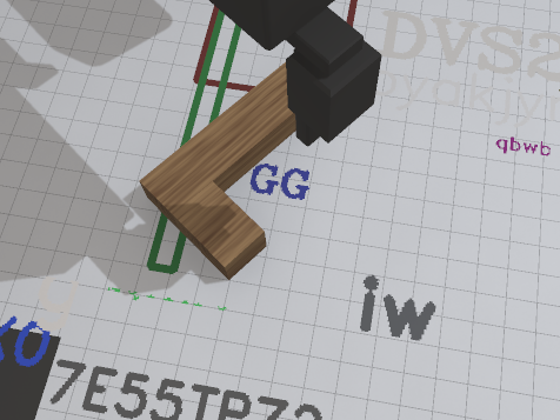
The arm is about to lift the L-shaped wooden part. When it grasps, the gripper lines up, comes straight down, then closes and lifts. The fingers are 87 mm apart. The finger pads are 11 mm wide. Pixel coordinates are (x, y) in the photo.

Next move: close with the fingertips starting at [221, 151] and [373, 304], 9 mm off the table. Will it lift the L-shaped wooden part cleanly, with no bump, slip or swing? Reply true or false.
false
